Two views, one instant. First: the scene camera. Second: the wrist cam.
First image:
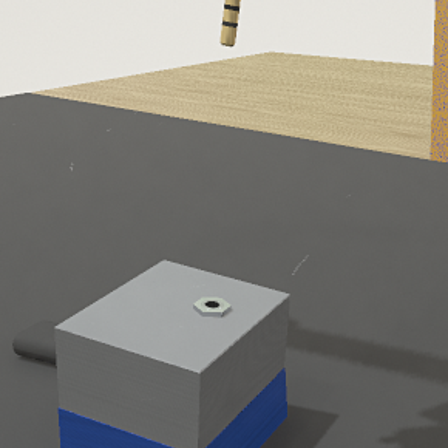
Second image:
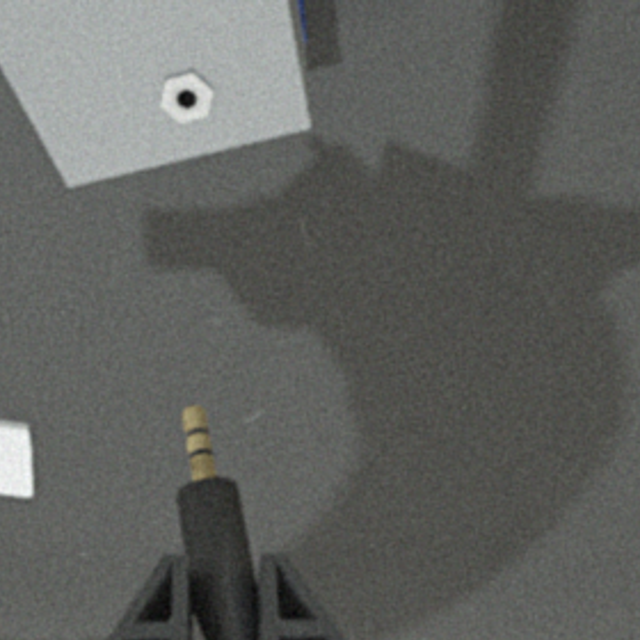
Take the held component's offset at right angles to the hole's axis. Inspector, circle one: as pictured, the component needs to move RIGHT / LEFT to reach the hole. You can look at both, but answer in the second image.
Left
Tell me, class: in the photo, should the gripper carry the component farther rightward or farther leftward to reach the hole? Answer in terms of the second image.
It should carry it farther leftward.
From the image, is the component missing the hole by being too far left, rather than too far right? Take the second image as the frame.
No
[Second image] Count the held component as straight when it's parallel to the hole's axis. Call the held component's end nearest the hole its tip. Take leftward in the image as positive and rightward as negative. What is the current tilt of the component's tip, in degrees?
8.3°
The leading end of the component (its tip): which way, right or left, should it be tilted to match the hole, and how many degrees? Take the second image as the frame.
Right, 8.3°
